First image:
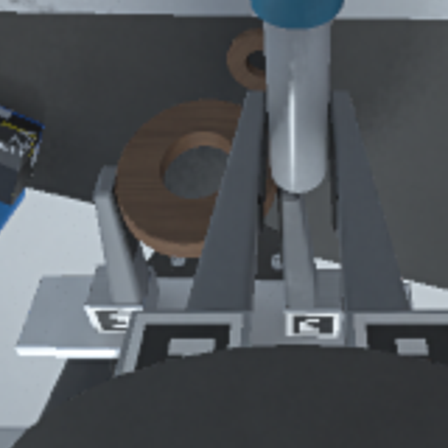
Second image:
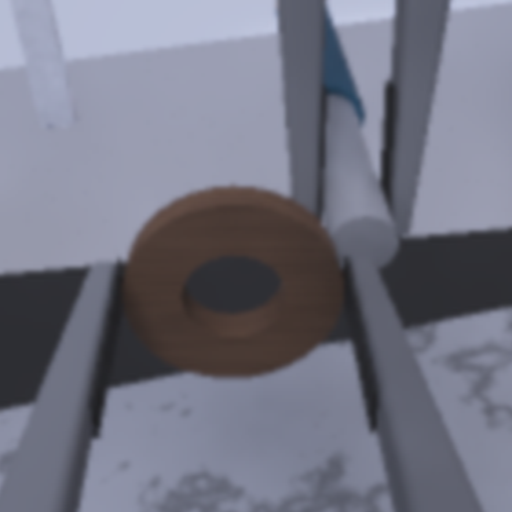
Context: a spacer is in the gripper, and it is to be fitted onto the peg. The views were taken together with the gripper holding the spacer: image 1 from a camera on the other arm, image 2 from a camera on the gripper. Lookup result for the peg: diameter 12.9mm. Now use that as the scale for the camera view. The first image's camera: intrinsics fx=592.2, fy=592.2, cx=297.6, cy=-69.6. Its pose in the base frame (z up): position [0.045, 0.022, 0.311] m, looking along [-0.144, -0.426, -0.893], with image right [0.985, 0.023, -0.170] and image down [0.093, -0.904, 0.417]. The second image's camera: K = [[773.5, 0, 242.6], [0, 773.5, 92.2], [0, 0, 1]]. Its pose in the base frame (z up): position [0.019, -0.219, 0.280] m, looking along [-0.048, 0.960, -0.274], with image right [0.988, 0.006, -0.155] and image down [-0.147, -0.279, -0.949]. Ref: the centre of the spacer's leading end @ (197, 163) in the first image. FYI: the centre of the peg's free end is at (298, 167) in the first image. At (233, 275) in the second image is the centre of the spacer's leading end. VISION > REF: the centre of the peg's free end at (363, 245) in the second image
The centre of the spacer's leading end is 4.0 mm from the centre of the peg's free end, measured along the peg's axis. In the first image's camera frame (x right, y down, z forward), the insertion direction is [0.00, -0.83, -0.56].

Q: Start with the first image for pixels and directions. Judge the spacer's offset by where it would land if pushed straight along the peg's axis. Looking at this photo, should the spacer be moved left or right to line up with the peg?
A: It should be moved right.
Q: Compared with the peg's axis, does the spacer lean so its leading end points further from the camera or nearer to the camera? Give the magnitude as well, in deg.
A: 0°
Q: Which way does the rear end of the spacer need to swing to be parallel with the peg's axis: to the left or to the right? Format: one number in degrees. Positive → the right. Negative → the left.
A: -1
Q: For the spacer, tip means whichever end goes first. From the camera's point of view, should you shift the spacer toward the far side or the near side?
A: The near side
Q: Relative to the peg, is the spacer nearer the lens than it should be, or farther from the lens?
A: Farther
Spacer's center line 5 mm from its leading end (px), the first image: (200, 175)
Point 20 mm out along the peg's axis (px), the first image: (298, 214)
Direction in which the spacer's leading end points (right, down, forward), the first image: [-0.01, -0.82, -0.57]
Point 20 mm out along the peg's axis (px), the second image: (383, 318)
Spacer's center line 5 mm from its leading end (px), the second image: (233, 293)
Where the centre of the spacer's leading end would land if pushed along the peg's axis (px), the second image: (232, 261)
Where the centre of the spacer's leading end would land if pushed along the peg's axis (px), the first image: (196, 153)
